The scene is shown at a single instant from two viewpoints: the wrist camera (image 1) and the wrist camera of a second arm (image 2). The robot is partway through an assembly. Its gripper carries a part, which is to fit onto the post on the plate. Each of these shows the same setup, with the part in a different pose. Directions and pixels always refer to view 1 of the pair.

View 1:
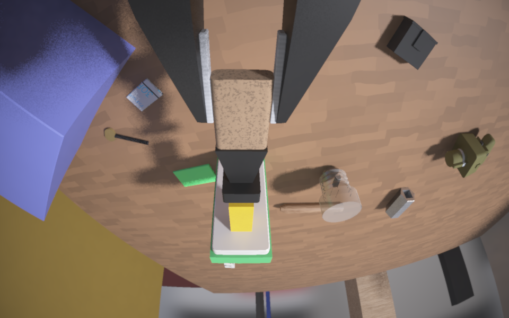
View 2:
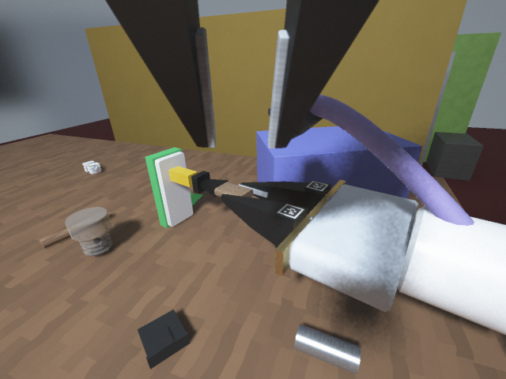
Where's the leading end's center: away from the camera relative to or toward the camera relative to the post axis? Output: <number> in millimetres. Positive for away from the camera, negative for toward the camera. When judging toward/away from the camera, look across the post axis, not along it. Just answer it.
0.0
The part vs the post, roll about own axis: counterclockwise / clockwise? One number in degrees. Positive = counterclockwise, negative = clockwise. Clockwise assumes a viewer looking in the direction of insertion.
0.0
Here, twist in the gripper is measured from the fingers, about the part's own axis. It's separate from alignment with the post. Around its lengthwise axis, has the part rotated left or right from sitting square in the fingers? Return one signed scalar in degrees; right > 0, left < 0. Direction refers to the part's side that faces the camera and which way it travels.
0.0
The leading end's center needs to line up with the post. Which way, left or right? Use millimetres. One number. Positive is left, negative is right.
0.0
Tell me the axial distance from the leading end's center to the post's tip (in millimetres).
8.3 mm

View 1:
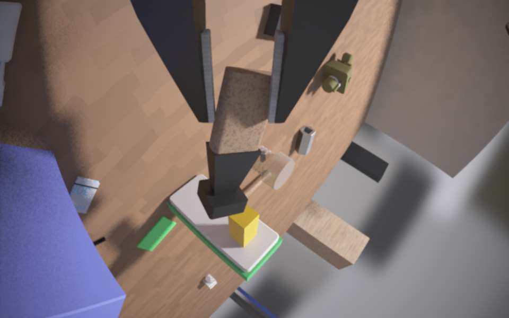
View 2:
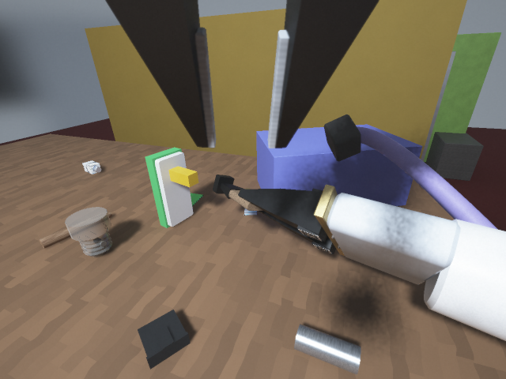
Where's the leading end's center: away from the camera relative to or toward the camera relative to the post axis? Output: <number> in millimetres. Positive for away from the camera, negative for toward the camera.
-7.8
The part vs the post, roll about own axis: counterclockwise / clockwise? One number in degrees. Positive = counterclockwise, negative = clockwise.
-21.2
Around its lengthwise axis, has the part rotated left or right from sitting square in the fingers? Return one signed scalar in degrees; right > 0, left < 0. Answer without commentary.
27.9
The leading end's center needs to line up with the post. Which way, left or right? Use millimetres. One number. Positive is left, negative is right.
-12.8
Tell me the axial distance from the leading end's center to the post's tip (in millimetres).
28.7 mm

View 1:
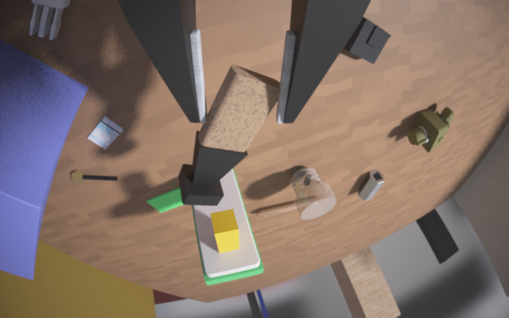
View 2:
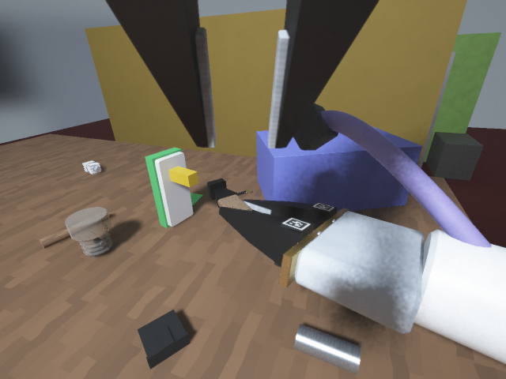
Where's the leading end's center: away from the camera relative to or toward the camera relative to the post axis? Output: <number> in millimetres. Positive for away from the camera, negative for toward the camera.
8.7
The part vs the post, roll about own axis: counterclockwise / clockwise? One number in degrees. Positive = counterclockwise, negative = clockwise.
2.1
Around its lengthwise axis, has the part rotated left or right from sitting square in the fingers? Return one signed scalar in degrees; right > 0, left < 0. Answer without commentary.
17.5
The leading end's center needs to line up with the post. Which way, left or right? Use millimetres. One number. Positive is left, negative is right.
-10.8
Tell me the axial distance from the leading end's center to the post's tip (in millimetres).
23.1 mm

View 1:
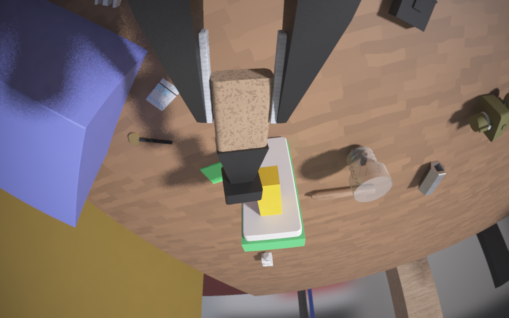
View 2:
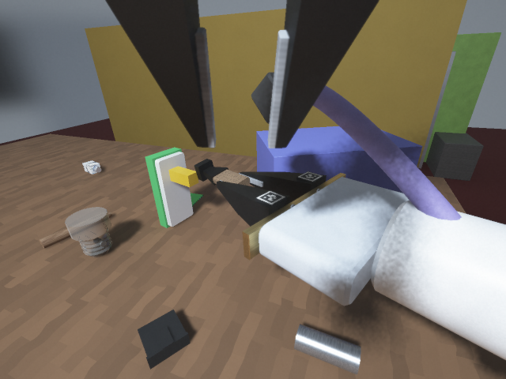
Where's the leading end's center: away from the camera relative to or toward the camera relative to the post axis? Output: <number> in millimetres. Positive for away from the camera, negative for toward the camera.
-6.4
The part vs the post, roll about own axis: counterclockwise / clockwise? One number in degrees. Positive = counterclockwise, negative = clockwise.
9.4
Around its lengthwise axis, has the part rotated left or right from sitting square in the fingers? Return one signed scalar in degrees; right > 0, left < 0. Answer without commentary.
9.4
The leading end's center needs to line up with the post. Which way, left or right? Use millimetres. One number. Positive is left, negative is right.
-15.0
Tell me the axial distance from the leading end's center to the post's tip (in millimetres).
2.1 mm

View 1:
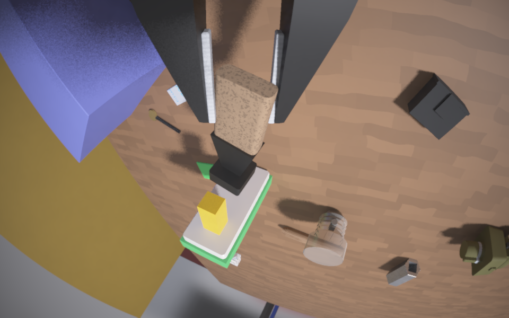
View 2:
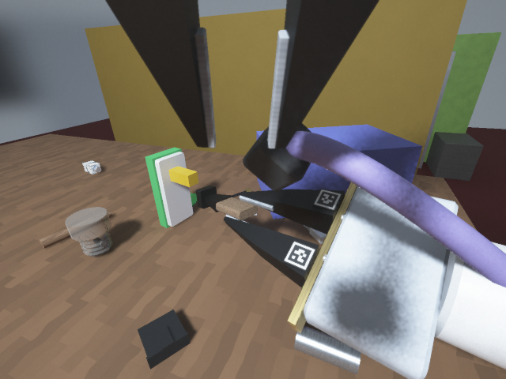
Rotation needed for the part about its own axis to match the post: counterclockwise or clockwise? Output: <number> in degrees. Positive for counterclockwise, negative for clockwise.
5.1
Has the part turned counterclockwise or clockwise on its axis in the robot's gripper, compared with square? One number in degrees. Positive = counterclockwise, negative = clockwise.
-31.6
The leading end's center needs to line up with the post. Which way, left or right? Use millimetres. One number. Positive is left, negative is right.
14.7
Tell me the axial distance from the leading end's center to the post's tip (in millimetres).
29.9 mm
